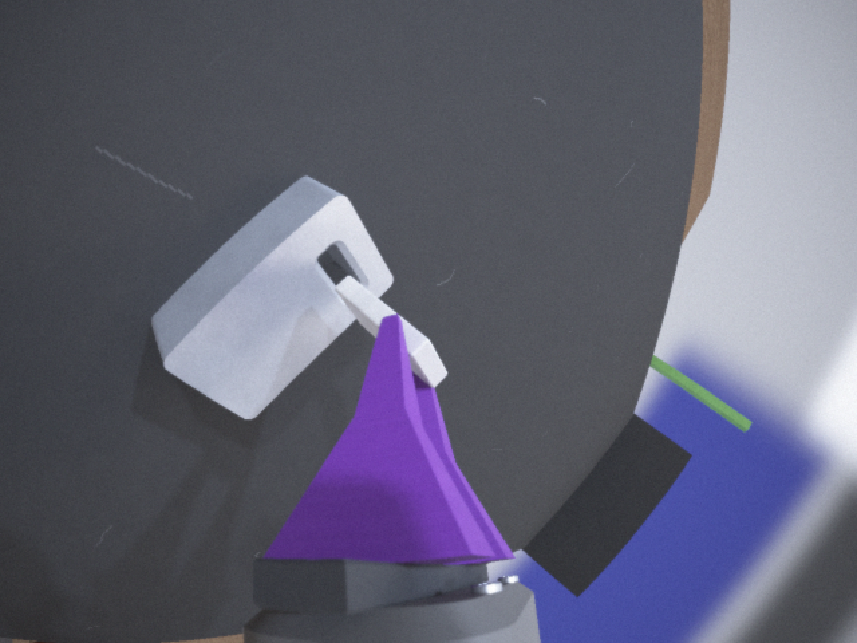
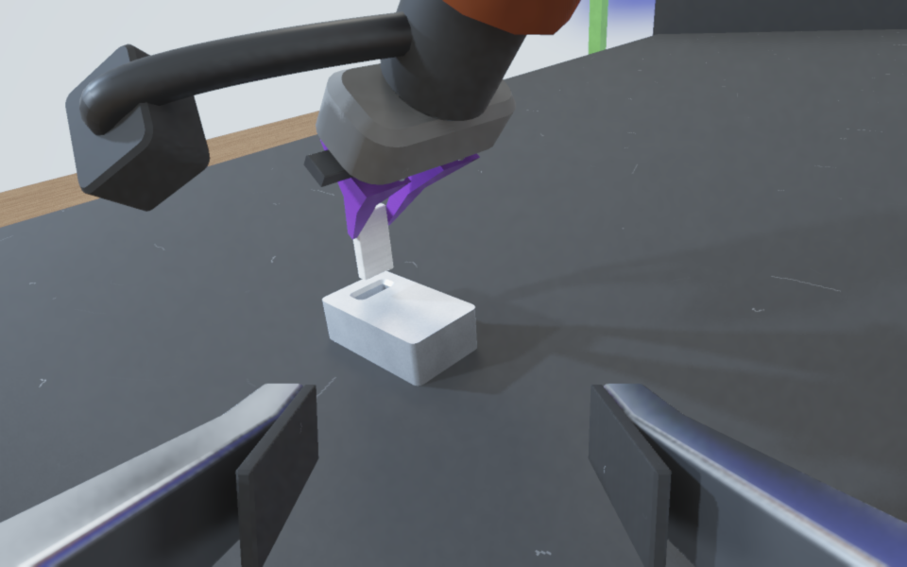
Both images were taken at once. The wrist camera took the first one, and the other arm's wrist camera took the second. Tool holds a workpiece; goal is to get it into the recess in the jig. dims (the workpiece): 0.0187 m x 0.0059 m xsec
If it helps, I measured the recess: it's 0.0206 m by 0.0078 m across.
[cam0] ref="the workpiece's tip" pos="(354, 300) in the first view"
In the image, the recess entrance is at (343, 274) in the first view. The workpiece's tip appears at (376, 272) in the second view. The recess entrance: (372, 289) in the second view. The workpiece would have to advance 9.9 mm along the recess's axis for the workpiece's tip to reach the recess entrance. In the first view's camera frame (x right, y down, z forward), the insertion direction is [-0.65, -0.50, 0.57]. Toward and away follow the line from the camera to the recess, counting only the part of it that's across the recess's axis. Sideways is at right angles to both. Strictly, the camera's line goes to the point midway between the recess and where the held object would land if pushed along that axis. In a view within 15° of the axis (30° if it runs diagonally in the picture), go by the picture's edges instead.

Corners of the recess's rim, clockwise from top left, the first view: (318, 261), (337, 244), (365, 285), (348, 301)

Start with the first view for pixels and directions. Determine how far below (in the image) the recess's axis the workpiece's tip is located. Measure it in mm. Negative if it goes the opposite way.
4

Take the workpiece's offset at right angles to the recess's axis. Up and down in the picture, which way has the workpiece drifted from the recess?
Down
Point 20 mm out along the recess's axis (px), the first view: (380, 304)
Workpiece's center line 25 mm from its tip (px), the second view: (370, 227)
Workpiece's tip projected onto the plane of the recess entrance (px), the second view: (379, 289)
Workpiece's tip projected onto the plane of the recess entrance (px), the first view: (337, 285)

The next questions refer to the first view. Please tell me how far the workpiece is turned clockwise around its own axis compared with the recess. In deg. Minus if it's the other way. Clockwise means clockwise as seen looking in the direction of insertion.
1
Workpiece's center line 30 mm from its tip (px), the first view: (418, 355)
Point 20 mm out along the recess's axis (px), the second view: (367, 254)

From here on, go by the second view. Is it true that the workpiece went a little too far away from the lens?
No

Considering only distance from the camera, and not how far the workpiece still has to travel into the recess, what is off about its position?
It is too close to the camera

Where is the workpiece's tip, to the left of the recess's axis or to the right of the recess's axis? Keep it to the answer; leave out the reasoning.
Right

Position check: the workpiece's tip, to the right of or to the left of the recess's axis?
Right
